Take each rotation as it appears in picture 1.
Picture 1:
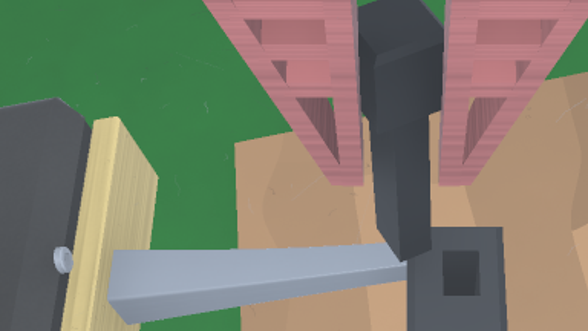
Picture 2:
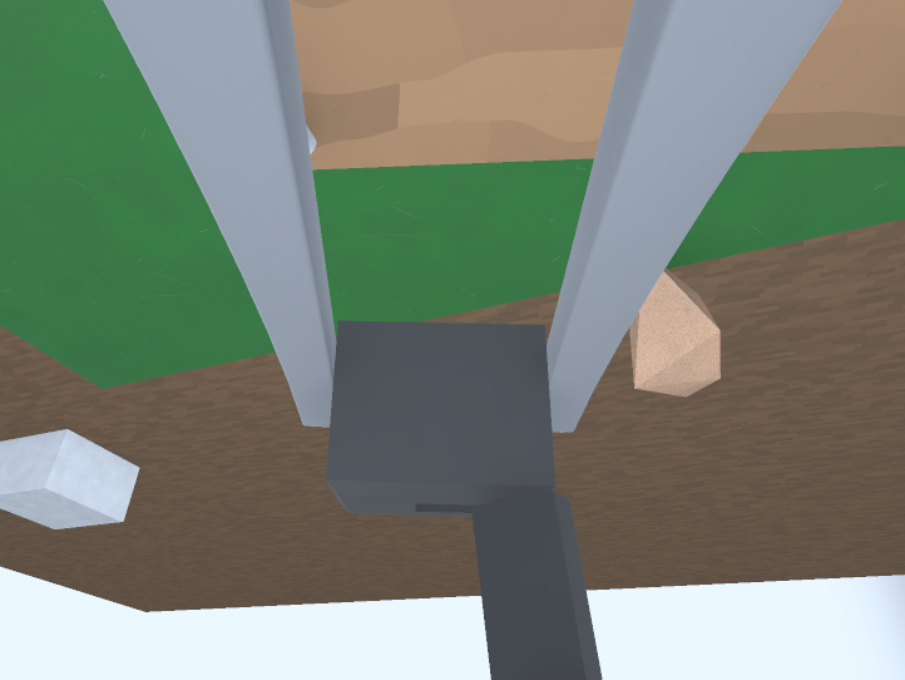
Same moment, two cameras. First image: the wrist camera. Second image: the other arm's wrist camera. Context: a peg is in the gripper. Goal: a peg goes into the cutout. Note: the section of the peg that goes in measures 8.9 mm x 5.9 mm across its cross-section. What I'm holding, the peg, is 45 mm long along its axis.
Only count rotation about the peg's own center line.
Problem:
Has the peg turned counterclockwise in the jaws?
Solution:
yes
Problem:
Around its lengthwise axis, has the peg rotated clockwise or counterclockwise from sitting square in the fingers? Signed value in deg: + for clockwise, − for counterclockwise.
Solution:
-27
